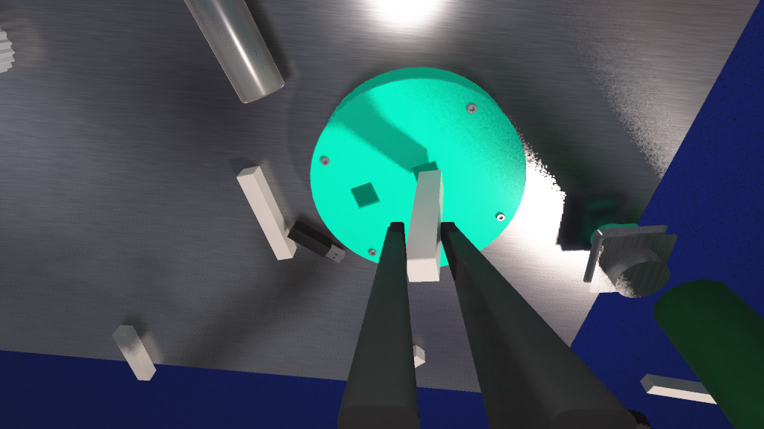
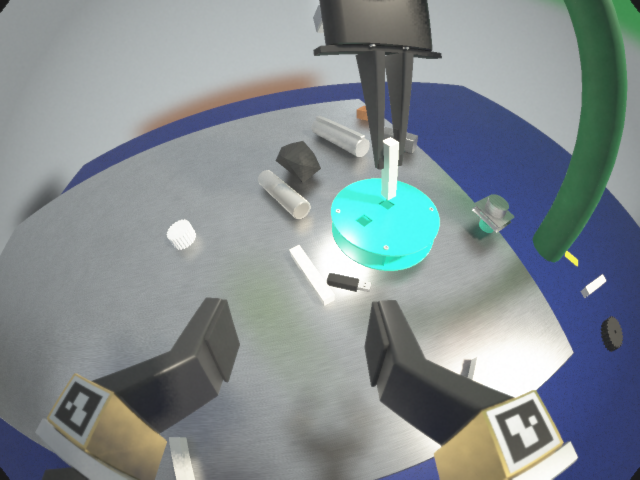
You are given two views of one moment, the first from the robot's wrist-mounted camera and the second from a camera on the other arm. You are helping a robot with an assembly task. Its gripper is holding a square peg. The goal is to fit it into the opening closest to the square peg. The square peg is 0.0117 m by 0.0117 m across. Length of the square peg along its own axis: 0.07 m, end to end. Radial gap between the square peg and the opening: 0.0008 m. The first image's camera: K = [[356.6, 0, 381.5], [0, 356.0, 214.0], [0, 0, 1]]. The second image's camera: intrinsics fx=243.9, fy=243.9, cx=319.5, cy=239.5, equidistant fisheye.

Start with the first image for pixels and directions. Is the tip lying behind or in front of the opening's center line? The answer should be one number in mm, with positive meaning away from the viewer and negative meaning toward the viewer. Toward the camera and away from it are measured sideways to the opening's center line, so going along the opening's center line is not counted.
-2.0

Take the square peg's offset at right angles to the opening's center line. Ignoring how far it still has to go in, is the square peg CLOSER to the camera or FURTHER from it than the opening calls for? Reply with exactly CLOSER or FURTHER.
CLOSER

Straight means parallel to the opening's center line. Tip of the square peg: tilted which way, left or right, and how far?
6.5° to the right

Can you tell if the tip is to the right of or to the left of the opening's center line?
right

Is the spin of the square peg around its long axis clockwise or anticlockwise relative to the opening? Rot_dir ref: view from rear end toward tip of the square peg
clockwise

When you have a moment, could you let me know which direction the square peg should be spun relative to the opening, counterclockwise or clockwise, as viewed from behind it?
Counterclockwise

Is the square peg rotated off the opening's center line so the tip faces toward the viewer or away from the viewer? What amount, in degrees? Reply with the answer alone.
toward, 0.9°

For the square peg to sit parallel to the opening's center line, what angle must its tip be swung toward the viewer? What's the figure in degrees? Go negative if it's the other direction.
-0.9

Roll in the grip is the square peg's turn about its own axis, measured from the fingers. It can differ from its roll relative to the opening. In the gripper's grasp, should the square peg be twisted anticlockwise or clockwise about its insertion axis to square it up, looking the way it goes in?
Clockwise

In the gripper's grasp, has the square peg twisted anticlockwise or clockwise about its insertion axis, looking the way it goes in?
Anticlockwise
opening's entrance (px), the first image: [426, 175]
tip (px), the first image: [431, 180]
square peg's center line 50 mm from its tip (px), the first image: [425, 237]
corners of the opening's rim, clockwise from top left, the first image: [411, 169], [434, 161], [441, 181], [419, 188]
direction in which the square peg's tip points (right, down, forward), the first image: [0.16, -0.57, 0.81]
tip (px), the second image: [388, 195]
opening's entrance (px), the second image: [387, 204]
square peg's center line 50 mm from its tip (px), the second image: [389, 158]
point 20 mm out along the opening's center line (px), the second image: [389, 190]
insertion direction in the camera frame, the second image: [0.07, 0.65, 0.76]
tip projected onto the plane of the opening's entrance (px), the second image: [387, 202]
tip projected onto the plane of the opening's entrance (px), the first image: [430, 171]

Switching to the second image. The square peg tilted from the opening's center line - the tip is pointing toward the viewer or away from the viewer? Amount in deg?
away, 5.2°

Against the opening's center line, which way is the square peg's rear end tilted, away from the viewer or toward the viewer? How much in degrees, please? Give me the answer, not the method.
toward, 5.2°
